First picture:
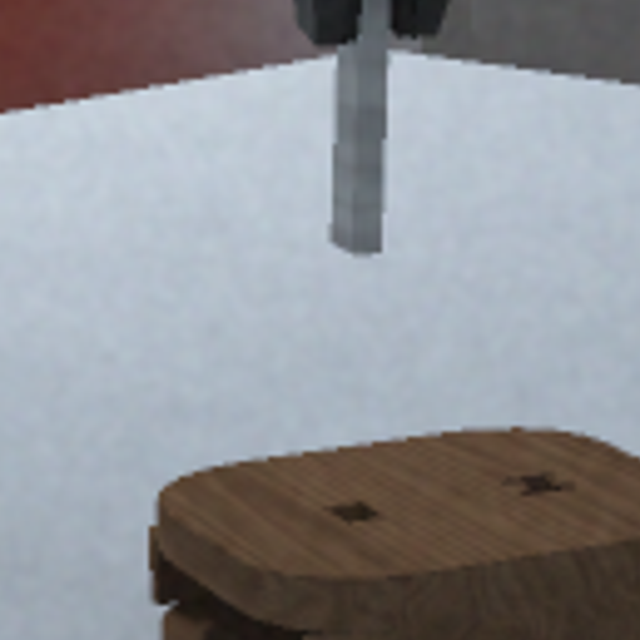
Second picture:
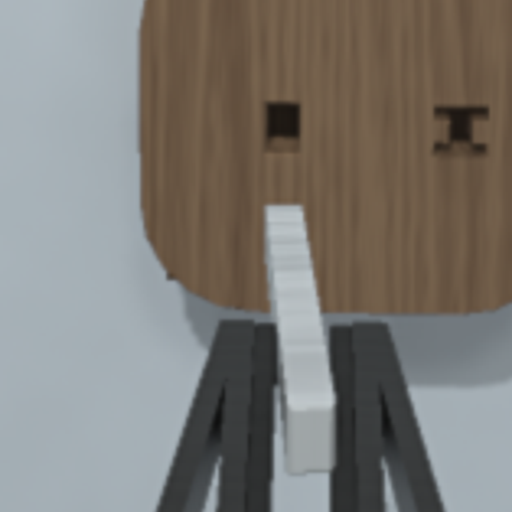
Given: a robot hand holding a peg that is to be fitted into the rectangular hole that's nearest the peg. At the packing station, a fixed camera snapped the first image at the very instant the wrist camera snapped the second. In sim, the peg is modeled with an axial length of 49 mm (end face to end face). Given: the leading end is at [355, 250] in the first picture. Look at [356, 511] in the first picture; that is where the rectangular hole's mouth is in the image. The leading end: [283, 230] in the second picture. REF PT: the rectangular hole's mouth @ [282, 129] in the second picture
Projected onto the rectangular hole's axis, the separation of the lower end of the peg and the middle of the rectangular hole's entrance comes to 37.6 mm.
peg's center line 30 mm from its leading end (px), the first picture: [363, 36]
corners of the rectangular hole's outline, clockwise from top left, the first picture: [326, 507], [362, 501], [386, 516], [350, 521]
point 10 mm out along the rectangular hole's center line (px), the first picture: [354, 443]
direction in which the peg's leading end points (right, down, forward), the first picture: [-0.04, 0.99, 0.15]
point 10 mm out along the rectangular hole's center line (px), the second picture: [281, 151]
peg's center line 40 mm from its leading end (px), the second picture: [304, 389]
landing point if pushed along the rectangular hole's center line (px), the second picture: [288, 131]
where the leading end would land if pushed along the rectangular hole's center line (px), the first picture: [363, 511]

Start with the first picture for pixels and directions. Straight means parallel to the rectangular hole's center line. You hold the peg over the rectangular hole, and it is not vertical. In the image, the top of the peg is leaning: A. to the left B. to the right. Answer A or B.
B

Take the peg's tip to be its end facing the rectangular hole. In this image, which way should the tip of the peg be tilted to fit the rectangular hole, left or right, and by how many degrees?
Right, 4 degrees
